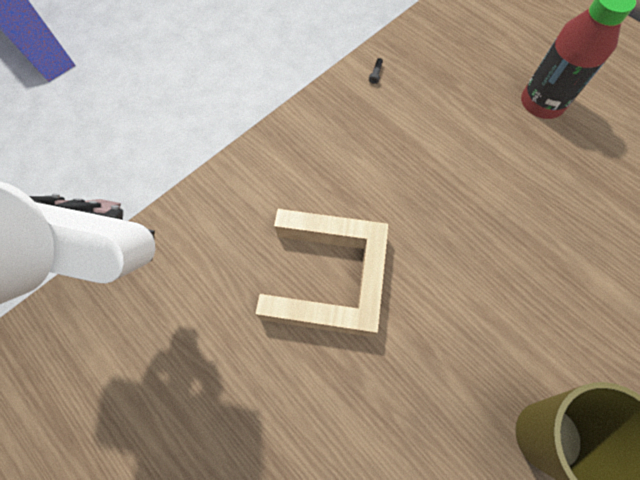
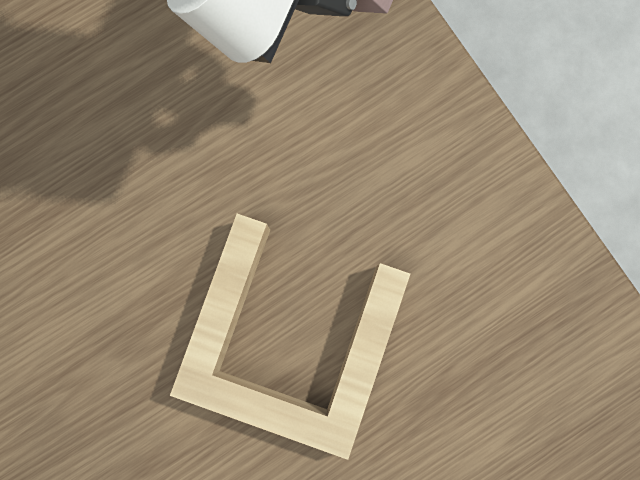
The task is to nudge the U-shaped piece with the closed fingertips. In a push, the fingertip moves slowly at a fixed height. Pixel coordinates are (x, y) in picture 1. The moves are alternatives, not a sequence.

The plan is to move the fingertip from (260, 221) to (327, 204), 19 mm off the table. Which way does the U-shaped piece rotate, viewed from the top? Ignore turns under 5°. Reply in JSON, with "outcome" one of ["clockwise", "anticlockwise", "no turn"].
{"outcome": "clockwise"}

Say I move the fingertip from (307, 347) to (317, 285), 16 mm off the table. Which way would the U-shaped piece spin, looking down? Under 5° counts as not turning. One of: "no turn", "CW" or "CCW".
CW

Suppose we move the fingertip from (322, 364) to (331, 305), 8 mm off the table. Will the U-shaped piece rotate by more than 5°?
No
